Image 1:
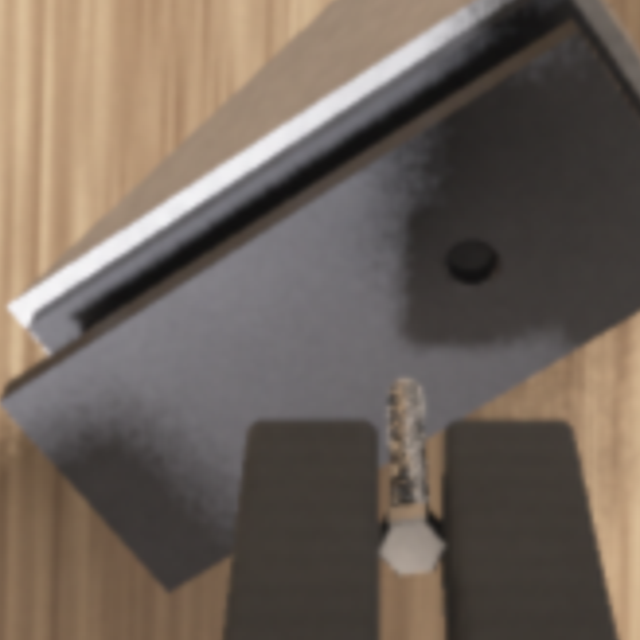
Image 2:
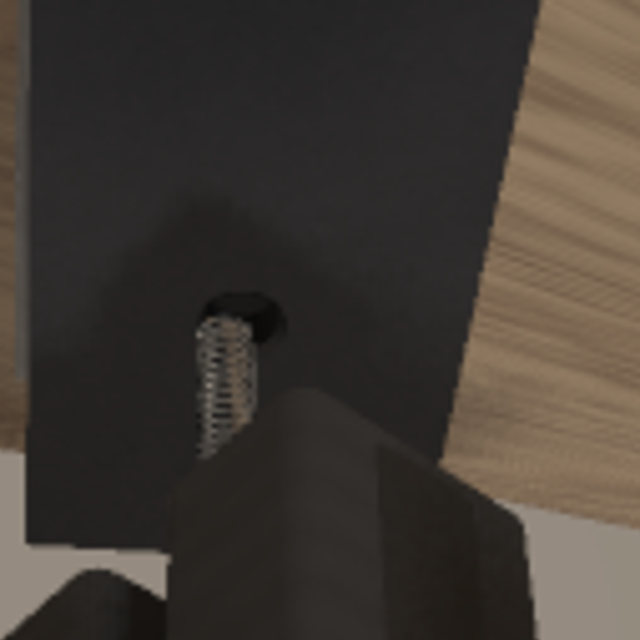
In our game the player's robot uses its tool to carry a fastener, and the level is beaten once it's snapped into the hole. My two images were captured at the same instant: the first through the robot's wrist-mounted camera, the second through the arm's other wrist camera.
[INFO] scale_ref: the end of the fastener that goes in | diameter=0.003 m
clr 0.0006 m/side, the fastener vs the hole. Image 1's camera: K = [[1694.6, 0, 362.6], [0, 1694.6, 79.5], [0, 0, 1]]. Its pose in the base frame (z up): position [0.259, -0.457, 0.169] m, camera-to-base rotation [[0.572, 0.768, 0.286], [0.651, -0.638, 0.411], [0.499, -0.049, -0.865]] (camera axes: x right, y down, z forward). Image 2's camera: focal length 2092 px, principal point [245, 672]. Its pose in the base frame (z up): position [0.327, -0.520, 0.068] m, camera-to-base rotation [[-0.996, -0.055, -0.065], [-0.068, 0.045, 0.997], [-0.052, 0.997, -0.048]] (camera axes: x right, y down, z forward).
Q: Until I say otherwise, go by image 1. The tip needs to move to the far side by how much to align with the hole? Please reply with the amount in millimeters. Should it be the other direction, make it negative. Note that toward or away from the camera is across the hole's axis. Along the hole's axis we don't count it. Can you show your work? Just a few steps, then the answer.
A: Image 1: tip at [404, 392], hole at [471, 266]
Image 2: tip at [224, 335], hole at [242, 326]
Let g be the gap along the axis, d the offset away from image 1's camera, and s the offset to the right in image 1
s ≈ -6.7 mm
In image 1 it looks 9.8 mm out along the axis: 0.45 g + 0.89 d + 0.04 s = 9.8
In image 2 it looks 0.5 mm out along the axis: 0.65 g - 0.43 d + 0.63 s = 0.5
Solving: g = 11.1 mm, d = 5.7 mm
Answer: -5.7
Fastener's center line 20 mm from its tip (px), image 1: [411, 529]
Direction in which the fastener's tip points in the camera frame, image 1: [0.00, -0.33, 0.94]
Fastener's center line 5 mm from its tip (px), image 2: [225, 402]
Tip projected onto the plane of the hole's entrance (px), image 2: [225, 203]
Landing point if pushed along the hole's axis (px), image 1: [402, 329]
